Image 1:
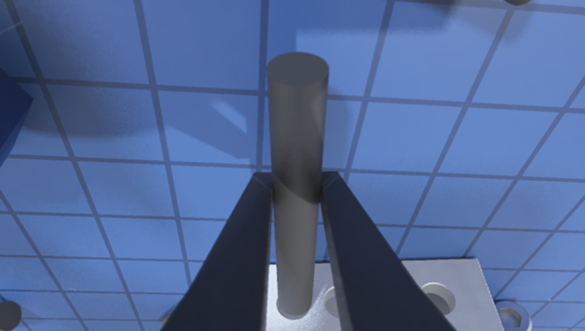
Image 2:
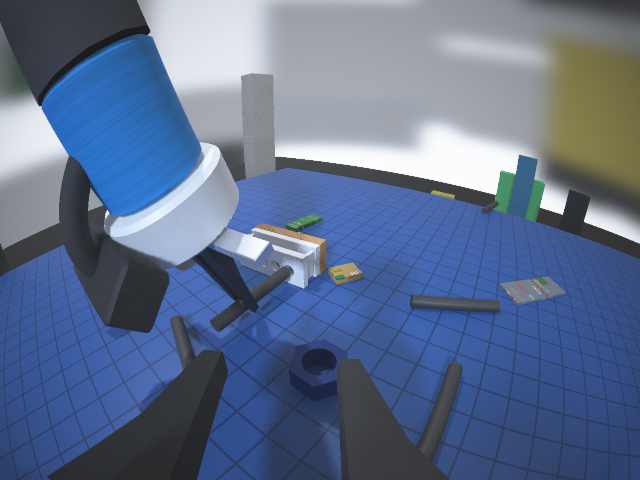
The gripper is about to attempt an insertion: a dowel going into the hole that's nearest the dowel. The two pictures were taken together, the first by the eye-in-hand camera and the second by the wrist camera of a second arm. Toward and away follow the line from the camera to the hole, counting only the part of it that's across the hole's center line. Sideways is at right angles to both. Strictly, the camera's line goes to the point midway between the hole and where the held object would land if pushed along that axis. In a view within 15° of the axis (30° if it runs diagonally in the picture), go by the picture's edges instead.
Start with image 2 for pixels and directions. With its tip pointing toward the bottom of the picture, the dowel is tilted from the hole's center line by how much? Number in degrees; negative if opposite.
0.9

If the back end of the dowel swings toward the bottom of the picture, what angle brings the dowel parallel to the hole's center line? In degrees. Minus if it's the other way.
0.9

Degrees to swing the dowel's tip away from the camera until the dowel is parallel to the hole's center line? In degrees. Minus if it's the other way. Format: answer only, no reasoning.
1.3

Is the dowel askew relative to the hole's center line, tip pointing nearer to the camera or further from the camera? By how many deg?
1.3° nearer

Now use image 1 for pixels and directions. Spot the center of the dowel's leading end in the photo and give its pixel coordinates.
(295, 299)

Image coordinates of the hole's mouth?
(293, 302)

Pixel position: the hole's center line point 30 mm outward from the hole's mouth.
(291, 250)

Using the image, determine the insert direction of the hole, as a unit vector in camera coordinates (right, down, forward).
[0.02, 0.70, 0.72]

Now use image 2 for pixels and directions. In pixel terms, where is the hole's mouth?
(288, 270)

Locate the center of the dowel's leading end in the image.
(285, 271)

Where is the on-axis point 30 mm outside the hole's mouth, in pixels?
(267, 287)

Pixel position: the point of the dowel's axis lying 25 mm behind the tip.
(267, 286)

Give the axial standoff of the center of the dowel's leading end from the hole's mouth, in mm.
4

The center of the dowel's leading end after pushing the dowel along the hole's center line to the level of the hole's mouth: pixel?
(288, 270)

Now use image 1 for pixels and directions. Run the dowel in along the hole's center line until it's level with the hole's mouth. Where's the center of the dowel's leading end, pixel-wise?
(295, 304)
